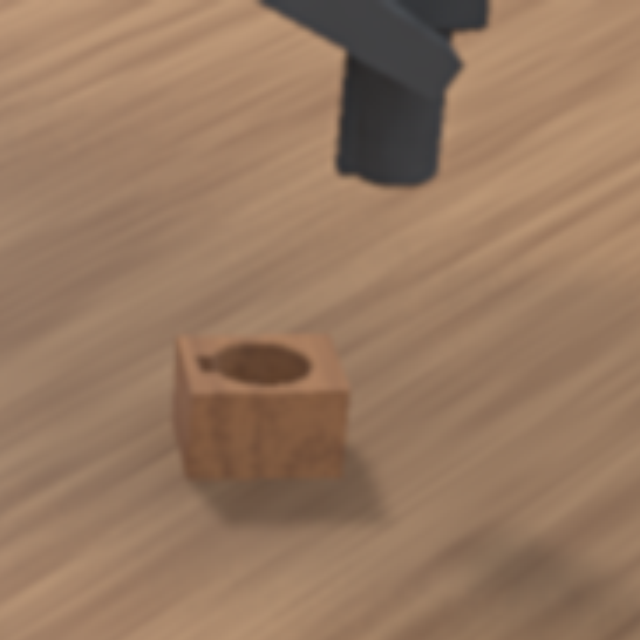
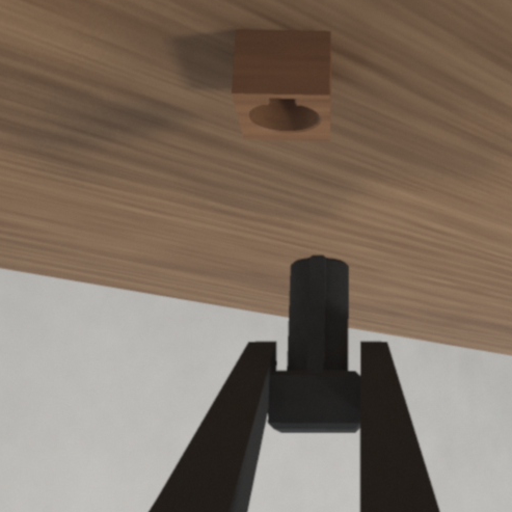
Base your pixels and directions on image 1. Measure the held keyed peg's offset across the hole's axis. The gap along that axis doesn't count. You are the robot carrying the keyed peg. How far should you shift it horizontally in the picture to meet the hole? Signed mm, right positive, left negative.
-15.5 mm
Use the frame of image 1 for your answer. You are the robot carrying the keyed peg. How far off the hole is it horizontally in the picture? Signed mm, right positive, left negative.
+15.5 mm
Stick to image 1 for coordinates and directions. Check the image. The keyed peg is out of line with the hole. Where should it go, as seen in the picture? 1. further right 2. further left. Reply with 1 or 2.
2
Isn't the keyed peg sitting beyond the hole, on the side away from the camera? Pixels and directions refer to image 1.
Yes
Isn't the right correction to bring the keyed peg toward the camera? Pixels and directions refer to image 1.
Yes
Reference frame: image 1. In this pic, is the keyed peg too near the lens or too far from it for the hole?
Too far
